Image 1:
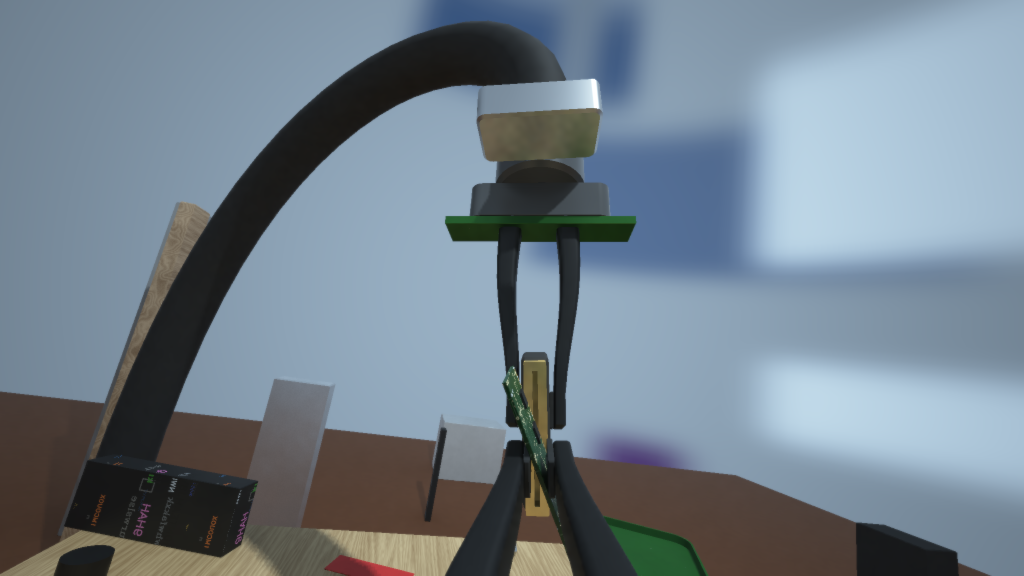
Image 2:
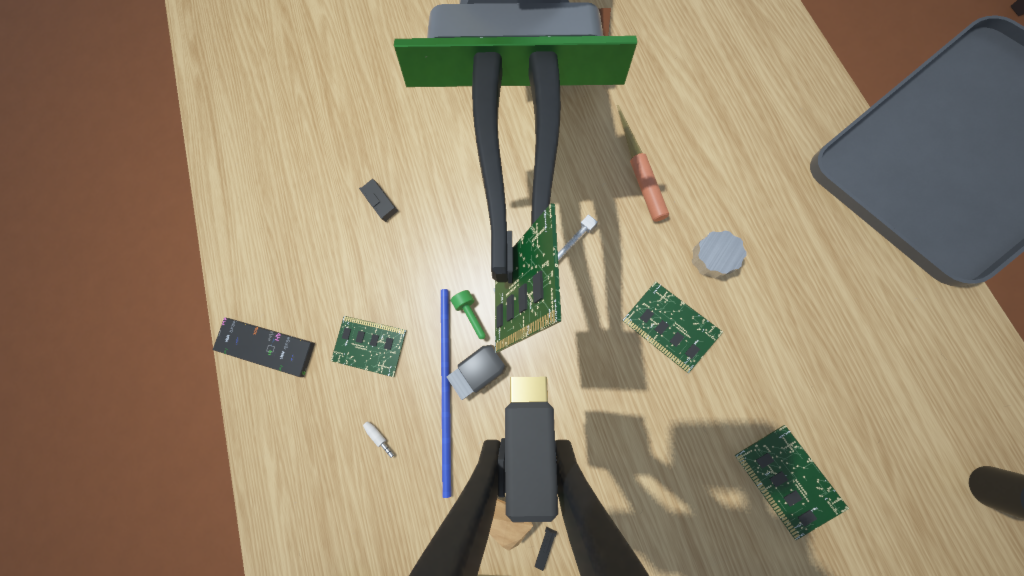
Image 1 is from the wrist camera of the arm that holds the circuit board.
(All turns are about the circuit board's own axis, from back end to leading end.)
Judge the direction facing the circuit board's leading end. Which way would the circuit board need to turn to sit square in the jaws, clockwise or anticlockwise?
Anticlockwise

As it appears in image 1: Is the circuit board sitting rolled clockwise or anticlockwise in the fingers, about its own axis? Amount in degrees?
Anticlockwise, 20 deg
